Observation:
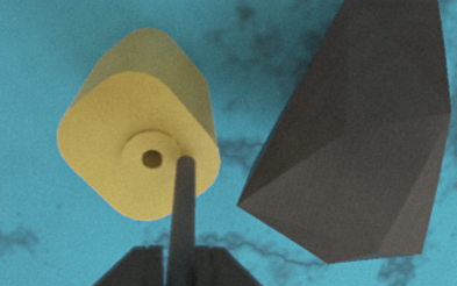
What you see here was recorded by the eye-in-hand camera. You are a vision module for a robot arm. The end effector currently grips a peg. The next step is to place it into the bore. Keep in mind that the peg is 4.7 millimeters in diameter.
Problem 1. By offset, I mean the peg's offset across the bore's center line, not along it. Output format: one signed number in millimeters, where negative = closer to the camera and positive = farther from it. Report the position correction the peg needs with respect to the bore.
-0.6
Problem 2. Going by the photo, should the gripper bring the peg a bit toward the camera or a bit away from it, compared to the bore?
A bit toward the camera, 0.6 mm.
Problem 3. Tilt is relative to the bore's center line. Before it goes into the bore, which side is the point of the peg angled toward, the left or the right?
It's angled toward the right.
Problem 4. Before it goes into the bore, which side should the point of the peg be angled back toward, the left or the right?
It should be angled back toward the left.
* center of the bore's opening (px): [152, 159]
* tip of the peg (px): [186, 164]
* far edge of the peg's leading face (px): [185, 172]
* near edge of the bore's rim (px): [152, 150]
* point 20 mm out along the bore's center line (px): [146, 204]
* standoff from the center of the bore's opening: 0.2 mm
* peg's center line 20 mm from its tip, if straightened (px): [186, 209]
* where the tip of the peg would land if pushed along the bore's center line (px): [186, 163]
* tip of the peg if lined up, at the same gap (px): [151, 160]
